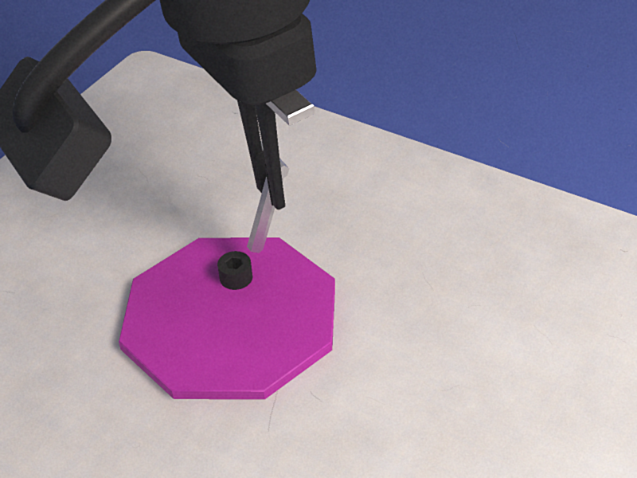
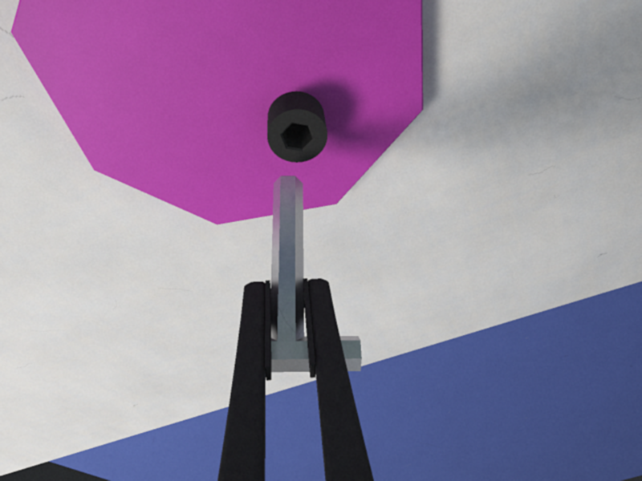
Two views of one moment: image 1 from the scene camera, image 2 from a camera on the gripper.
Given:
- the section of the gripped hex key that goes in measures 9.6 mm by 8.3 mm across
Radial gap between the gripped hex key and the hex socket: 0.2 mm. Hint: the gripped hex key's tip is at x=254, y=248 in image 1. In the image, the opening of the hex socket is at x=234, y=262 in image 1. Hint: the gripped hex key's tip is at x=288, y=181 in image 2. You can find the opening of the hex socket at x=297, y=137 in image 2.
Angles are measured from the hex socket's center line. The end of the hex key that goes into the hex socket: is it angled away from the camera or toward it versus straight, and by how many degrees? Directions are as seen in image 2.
Toward the camera, 19°
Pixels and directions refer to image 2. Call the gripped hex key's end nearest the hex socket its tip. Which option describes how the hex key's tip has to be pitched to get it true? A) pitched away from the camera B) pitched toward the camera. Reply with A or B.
A
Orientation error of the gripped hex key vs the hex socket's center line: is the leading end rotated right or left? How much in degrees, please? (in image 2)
right, 3 degrees
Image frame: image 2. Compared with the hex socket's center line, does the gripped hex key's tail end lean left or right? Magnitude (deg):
left, 3 degrees
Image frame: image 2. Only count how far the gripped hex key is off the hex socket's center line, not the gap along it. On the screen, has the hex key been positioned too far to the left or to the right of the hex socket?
It has been positioned too far to the left.
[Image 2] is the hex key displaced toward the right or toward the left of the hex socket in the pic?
toward the left
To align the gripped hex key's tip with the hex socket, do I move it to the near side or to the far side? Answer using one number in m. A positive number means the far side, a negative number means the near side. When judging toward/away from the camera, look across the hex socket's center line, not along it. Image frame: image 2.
-0.0124
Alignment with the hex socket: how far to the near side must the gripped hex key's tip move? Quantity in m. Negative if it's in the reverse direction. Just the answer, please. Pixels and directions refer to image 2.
0.0124
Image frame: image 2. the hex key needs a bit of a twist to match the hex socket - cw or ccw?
cw
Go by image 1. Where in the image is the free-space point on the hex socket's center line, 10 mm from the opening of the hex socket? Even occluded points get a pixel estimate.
x=232, y=250
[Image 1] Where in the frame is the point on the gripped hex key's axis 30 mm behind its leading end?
x=266, y=206
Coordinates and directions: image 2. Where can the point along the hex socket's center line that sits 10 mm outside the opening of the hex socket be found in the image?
x=298, y=154
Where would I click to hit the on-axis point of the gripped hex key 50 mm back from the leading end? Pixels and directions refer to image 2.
x=287, y=331
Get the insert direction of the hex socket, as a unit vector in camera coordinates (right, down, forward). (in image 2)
[-0.06, -0.68, 0.73]
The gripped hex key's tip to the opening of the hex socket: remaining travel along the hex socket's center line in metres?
0.0070 m
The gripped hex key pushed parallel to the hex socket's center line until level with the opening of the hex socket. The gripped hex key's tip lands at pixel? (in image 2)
x=287, y=169
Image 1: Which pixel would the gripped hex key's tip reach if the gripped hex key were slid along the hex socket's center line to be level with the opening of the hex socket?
x=255, y=257
